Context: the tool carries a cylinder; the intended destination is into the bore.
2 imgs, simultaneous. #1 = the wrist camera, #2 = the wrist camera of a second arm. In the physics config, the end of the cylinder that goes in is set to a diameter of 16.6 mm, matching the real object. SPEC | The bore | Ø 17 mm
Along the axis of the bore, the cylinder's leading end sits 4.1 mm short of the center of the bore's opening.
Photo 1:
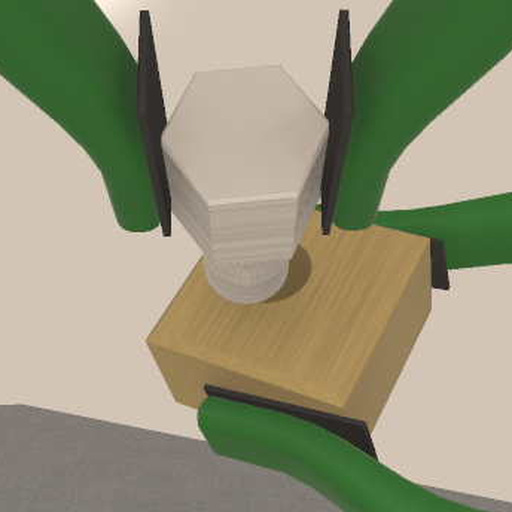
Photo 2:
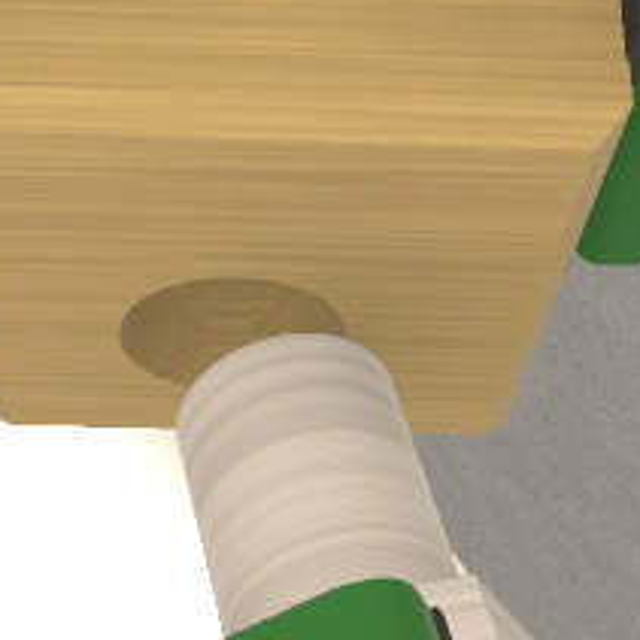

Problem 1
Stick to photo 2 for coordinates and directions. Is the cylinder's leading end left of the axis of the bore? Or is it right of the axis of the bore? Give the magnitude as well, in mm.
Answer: right, 3.7 mm
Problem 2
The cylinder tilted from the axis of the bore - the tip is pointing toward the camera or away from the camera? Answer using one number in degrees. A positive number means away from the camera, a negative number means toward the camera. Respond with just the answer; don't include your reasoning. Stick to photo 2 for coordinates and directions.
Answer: +17
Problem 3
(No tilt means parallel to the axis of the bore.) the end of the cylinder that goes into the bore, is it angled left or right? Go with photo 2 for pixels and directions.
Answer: left
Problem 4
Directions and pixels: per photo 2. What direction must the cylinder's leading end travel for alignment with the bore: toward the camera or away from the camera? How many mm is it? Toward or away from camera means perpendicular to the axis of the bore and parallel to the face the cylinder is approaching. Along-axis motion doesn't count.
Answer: toward, 3.0 mm
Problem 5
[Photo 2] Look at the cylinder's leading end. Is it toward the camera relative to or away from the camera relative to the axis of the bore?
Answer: away
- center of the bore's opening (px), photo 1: (270, 269)
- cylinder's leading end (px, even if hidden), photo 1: (246, 267)
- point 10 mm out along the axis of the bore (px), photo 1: (262, 237)
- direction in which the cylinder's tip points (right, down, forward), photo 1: [-0.01, 0.30, 0.95]
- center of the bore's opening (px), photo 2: (233, 337)
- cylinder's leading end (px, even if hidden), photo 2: (282, 405)
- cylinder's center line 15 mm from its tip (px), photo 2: (326, 557)
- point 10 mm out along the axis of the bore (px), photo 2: (232, 459)
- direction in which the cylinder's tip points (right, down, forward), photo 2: [-0.20, -0.75, 0.63]
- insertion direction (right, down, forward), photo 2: [-0.01, -0.92, 0.39]
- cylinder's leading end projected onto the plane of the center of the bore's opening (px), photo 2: (281, 356)
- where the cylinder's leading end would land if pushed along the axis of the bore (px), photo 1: (250, 280)
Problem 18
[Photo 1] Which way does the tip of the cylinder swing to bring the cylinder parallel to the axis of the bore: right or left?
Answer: right
